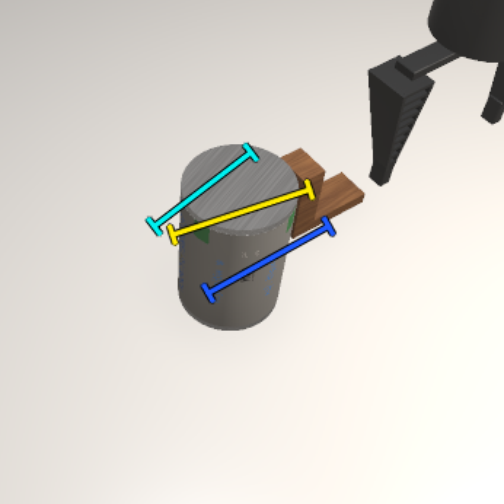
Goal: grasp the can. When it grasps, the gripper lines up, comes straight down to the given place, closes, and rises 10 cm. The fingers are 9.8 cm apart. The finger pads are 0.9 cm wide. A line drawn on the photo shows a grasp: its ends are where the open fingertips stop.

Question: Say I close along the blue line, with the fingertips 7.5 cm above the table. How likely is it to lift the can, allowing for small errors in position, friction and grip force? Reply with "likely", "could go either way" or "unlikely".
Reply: unlikely
